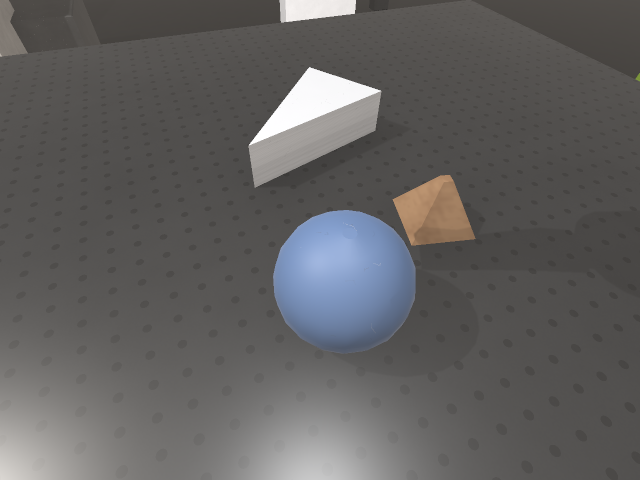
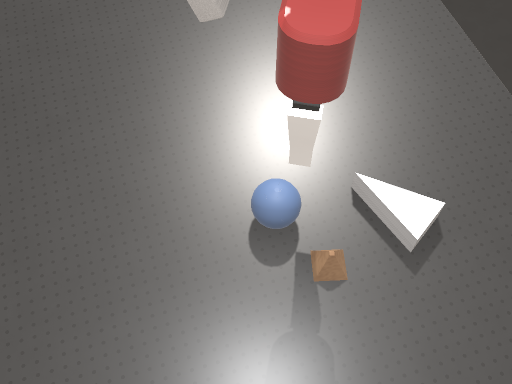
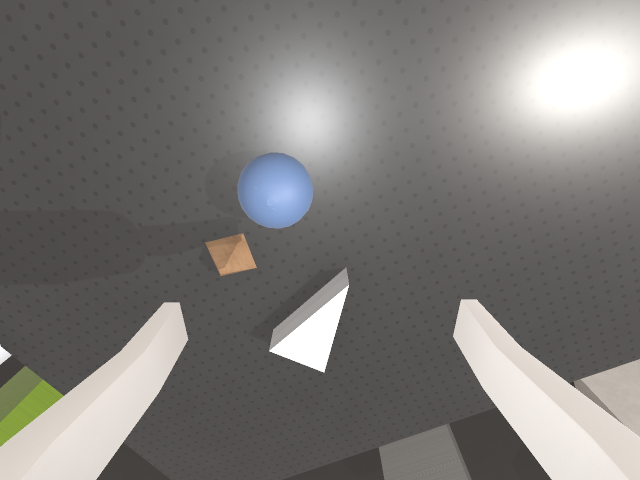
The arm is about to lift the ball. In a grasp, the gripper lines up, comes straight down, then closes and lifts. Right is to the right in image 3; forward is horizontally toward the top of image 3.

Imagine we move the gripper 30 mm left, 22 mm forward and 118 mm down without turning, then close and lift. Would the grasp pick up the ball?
Yes.

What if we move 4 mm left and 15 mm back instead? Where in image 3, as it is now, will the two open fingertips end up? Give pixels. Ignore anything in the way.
[182, 351] and [441, 348]

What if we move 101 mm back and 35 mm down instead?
[234, 412] and [405, 410]
